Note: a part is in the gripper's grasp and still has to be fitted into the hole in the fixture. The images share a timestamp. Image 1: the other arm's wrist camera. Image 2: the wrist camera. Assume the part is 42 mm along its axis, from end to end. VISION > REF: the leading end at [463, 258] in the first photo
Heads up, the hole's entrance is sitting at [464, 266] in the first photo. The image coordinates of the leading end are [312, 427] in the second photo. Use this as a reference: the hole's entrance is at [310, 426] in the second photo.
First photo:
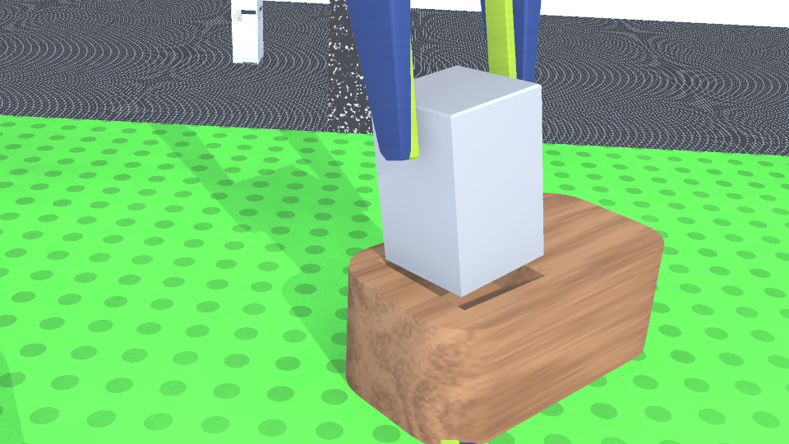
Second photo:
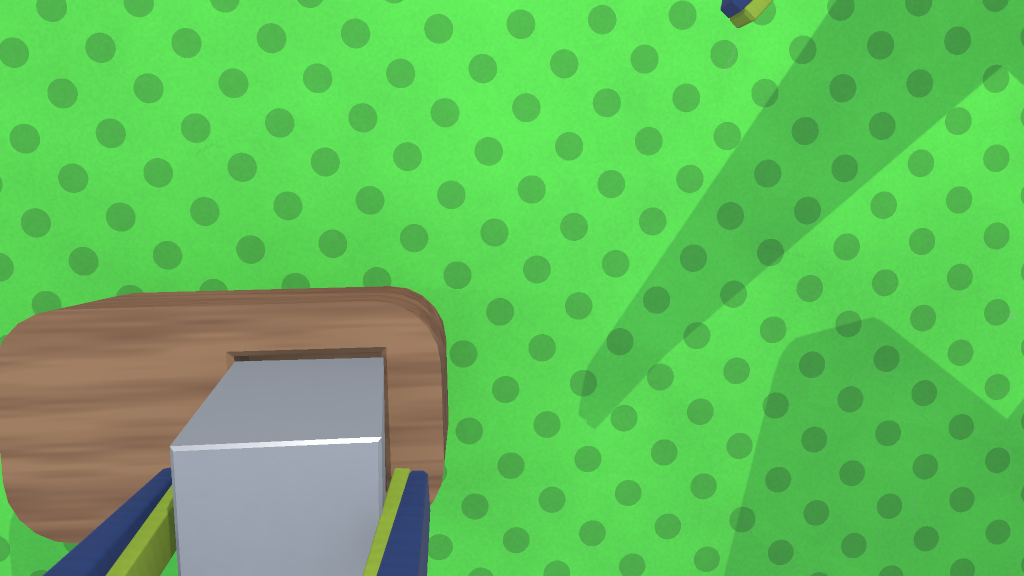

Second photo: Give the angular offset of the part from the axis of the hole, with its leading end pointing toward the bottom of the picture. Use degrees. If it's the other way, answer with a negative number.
-4

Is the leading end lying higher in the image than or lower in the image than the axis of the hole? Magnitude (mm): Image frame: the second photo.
0.5 mm higher

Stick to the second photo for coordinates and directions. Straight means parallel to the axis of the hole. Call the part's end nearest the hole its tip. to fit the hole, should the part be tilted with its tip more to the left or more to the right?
right

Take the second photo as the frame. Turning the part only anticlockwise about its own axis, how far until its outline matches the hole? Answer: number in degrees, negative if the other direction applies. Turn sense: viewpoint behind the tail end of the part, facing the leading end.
2

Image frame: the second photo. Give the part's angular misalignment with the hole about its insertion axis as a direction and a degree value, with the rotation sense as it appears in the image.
clockwise 2 deg
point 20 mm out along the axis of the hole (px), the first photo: [471, 188]
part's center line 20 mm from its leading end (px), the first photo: [459, 181]
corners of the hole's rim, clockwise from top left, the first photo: [383, 259], [464, 231], [546, 272], [464, 306]
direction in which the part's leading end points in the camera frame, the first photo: [0.08, 0.90, 0.43]
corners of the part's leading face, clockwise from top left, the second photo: [238, 363], [380, 359], [382, 487], [244, 495]
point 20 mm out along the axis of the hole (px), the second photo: [284, 460]
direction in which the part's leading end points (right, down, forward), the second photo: [-0.16, -0.17, 0.97]
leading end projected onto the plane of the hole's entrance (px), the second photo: [315, 423]
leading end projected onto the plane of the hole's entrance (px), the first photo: [463, 267]
